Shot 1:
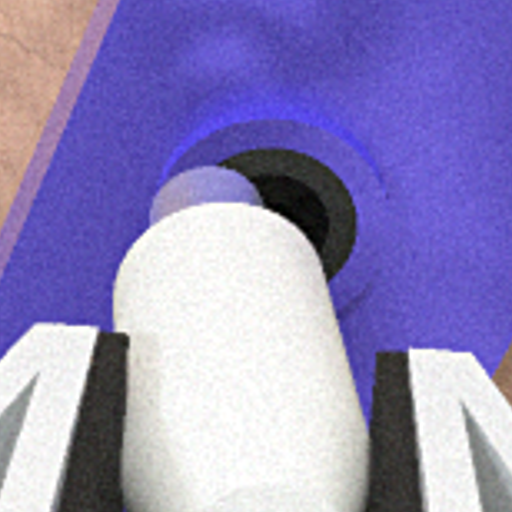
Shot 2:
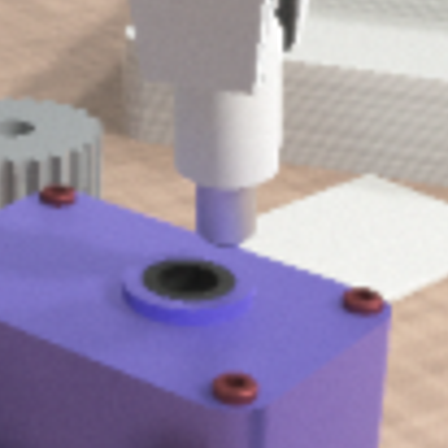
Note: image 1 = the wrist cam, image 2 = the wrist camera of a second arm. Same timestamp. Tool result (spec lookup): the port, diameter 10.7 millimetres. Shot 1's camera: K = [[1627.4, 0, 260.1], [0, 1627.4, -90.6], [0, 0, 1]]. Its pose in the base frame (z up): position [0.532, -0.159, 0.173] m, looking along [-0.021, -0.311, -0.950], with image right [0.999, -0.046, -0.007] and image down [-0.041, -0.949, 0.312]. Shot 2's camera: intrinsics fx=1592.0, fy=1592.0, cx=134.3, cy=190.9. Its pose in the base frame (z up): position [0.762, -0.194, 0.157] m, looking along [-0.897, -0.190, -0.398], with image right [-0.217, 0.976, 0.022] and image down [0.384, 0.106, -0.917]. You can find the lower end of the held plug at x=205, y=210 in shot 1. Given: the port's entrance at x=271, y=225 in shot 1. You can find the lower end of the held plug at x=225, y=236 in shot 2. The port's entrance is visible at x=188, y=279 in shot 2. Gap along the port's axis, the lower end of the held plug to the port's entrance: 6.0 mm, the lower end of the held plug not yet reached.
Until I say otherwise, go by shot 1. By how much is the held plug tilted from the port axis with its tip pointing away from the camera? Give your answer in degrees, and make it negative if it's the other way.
-0.5
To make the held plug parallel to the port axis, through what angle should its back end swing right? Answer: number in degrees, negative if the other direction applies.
-6.9
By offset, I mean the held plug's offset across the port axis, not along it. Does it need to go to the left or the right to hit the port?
right
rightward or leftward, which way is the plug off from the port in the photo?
leftward
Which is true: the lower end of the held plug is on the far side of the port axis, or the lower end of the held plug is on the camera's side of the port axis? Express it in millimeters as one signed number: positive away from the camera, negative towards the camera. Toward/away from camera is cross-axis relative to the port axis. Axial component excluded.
-4.6
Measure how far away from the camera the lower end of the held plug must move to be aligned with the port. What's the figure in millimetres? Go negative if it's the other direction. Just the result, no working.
+4.6
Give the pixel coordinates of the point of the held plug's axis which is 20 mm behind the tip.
x=226, y=340
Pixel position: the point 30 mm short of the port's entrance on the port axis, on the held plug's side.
x=270, y=424
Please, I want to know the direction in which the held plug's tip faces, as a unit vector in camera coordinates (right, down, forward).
[-0.11, -0.32, 0.94]
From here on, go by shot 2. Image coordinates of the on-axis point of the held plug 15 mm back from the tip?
x=226, y=157
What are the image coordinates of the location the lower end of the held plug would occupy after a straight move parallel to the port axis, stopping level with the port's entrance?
x=224, y=268
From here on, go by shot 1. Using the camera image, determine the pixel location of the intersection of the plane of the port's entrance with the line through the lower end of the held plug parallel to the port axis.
x=208, y=178
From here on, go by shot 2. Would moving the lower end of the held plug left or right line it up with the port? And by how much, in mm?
5.9 mm left
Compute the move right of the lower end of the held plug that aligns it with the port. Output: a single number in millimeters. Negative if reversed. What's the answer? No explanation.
-5.9
